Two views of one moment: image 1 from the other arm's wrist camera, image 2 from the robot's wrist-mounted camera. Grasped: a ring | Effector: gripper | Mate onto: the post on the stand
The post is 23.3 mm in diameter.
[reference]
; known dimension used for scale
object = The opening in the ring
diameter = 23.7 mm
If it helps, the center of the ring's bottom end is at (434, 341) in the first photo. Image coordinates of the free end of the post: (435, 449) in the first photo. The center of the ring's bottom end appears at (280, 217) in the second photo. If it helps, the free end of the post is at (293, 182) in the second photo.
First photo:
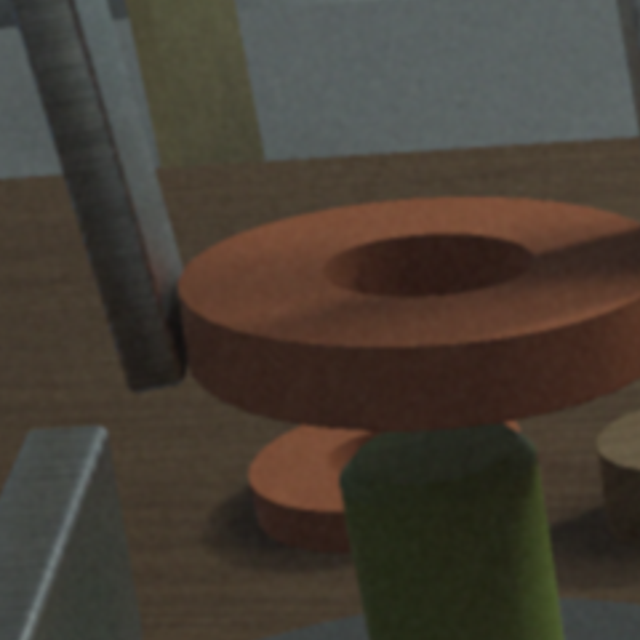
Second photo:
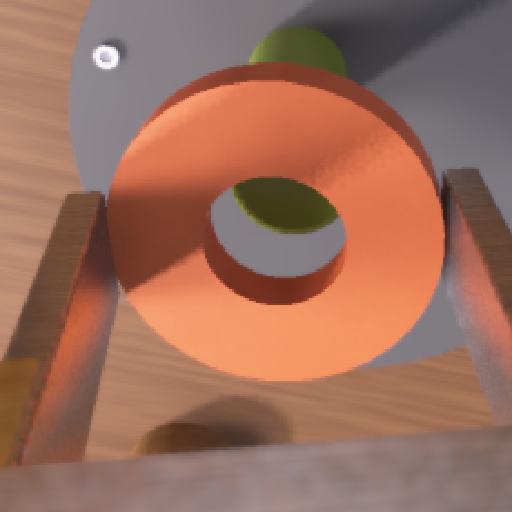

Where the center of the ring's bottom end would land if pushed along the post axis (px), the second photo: (282, 185)
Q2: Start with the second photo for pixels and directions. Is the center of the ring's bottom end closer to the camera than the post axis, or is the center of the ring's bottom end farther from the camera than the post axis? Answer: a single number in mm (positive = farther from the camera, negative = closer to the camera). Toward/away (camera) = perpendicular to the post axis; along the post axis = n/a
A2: +1
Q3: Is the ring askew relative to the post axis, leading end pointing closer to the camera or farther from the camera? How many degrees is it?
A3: Closer, 0.5°
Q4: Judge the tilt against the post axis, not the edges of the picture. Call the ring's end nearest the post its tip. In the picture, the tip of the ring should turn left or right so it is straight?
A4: left
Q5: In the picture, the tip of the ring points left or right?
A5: right
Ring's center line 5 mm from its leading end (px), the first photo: (431, 299)
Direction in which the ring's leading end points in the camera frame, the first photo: [0.02, 0.91, 0.41]
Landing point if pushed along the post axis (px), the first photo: (451, 445)
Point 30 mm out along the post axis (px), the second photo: (290, 264)
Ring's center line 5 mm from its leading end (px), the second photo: (277, 231)
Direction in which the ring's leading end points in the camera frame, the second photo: [0.04, -0.47, 0.88]
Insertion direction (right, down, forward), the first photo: [0.10, 0.90, 0.42]
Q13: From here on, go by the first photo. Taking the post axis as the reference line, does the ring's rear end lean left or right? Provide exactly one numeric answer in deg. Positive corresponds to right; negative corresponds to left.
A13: +4.6
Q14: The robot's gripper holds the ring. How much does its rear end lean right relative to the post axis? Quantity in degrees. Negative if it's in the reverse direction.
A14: +4.6
